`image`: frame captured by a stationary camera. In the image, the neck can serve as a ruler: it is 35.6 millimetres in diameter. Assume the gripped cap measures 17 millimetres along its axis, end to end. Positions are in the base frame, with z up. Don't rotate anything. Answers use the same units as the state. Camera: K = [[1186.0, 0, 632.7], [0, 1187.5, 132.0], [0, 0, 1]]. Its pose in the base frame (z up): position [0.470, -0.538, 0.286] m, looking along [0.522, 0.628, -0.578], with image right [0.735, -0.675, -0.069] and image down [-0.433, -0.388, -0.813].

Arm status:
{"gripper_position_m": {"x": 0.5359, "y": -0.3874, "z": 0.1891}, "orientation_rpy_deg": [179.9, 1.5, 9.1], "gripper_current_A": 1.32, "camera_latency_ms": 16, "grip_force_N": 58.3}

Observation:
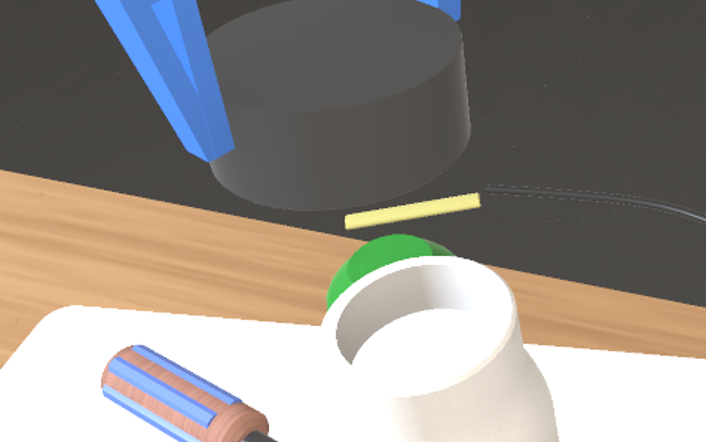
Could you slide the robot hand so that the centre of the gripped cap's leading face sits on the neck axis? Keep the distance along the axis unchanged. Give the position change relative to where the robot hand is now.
{"x": 0.0036, "y": -0.0037, "z": 0.0000}
